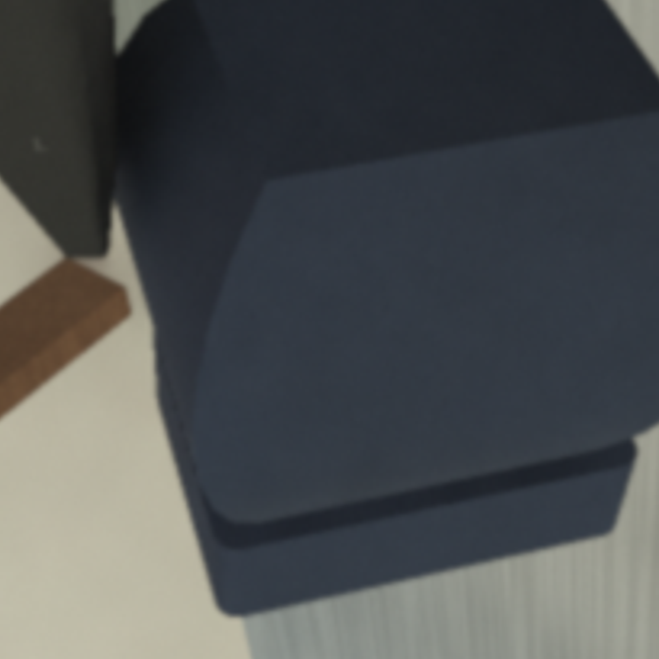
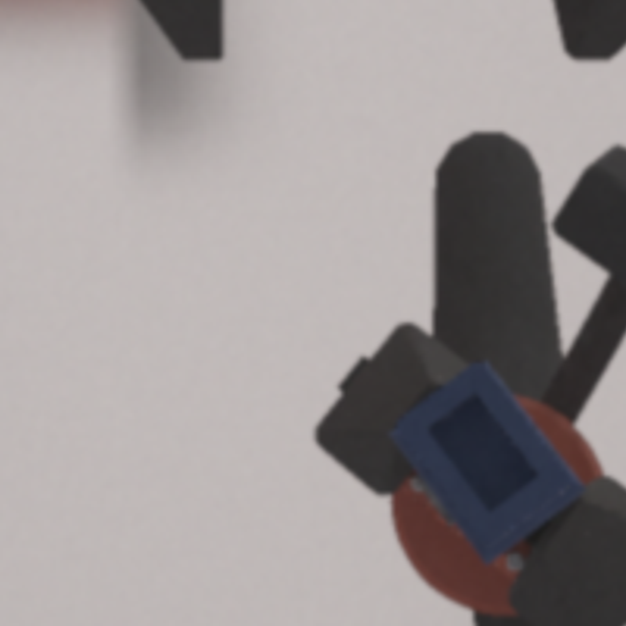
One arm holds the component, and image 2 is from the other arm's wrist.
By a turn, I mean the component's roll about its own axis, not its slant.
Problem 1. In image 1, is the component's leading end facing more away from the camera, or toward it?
away
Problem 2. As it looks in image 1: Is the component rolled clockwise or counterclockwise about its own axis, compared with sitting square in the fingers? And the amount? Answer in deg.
counterclockwise, 14.5°
